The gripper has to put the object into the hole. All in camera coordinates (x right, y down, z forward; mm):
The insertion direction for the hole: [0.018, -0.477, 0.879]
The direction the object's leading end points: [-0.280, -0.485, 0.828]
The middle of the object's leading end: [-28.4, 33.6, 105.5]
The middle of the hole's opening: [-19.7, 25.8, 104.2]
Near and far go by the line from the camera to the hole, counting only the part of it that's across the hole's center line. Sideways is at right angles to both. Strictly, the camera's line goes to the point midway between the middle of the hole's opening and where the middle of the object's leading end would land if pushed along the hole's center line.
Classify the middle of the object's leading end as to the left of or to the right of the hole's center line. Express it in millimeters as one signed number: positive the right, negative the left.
-5.9
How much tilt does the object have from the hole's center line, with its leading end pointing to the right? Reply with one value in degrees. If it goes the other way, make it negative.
-16.9
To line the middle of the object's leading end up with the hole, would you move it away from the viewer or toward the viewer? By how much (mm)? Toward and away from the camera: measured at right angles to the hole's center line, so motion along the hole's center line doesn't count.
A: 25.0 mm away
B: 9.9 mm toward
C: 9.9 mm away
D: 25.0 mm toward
B
